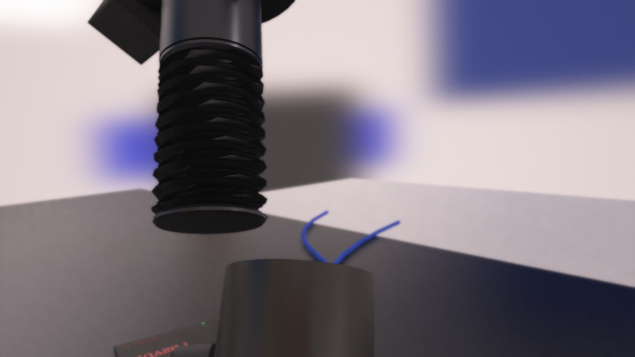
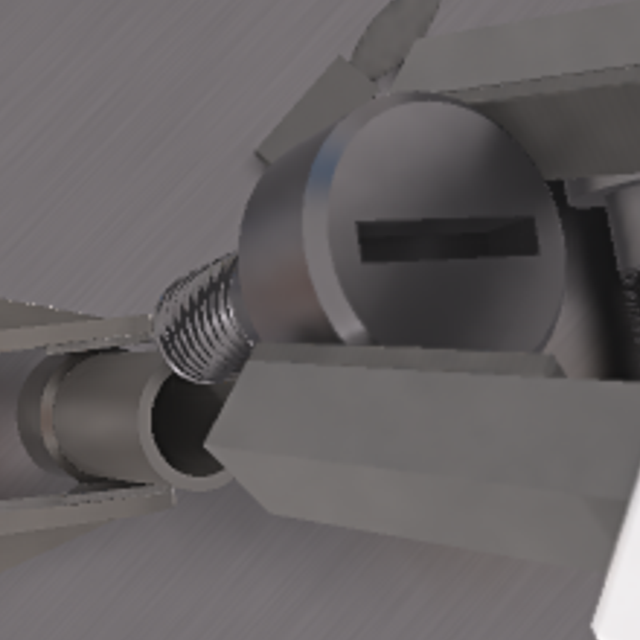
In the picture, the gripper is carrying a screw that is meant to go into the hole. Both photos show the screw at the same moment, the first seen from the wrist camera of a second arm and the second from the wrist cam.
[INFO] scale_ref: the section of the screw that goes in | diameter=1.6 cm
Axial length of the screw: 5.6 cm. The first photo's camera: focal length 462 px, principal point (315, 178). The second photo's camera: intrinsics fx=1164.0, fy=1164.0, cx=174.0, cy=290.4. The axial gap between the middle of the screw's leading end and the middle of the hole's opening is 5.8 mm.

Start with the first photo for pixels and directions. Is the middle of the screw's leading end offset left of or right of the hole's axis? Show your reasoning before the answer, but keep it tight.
Tip at (210, 225), hole at (300, 274)
Gap along the axis ≈ 5.8 mm
Pushed straight in, it lands at (204, 266)
Its miss has a component of 96.2 px left
Scale that way ≈ 7.41 px/mm
Offset = 96.2 / 7.41 = 13.0 mm
Answer: left
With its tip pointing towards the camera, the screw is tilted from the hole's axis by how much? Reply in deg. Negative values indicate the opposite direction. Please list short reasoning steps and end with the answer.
Tip at (210, 225)
30 mm back along its center line: (212, 36)
If it were straight, that would be at (237, 47)
The difference has a component of 8.6 px closer to the camera
At about 3.93 px/mm, that's 8.6 / 3.93 = 2.2 mm
Its tail end leans asin(2.2 / 30) = 4° that way, so its tip points farther from the camera
Answer: -4
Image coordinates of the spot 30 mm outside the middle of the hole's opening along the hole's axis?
(313, 87)
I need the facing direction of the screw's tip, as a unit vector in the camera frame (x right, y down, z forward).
[0.06, 0.96, -0.28]
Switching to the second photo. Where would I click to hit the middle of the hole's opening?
(201, 419)
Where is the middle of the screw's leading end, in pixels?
(203, 329)
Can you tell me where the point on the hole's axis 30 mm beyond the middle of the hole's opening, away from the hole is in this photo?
(327, 425)
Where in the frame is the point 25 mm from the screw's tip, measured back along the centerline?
(290, 297)
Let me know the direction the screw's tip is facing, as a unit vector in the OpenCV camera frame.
[-0.39, 0.18, 0.90]
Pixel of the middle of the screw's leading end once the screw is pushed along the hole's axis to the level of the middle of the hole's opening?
(182, 330)
